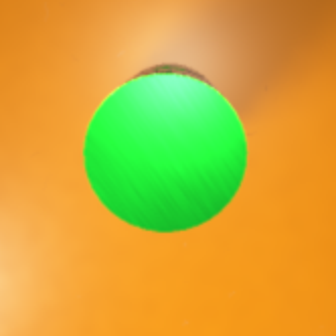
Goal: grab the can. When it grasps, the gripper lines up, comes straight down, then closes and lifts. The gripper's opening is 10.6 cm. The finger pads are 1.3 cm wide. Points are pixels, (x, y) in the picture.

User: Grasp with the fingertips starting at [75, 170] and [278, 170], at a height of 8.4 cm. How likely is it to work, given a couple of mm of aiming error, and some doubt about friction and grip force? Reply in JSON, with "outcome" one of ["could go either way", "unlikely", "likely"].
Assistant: {"outcome": "likely"}
